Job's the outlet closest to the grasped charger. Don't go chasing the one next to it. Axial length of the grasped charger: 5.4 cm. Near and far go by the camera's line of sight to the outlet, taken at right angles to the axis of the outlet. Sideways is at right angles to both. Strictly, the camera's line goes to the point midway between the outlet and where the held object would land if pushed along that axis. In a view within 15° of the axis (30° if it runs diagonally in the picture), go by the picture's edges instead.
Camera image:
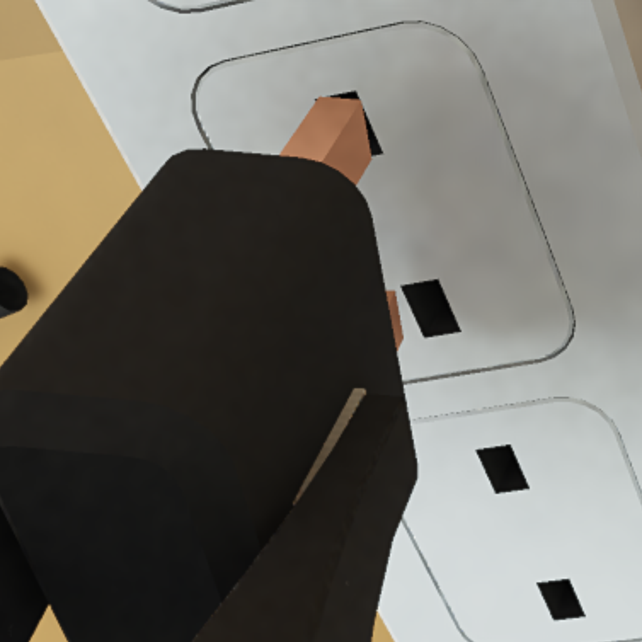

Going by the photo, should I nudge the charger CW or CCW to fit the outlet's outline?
Nudge it 17° CCW.
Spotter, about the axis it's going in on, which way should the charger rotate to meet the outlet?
Counterclockwise
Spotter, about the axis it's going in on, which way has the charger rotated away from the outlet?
Clockwise
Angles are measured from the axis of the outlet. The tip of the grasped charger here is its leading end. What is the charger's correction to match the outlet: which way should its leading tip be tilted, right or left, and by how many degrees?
Right, 4 degrees
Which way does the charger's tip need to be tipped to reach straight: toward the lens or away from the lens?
Away from the lens, by 4°.
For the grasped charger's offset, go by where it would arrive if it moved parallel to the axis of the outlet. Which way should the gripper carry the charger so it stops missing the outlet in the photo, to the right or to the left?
It should carry it to the right.
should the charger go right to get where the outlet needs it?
yes
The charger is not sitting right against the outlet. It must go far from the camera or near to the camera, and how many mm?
Far from the camera, by 3 mm.
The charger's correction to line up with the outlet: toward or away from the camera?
Away
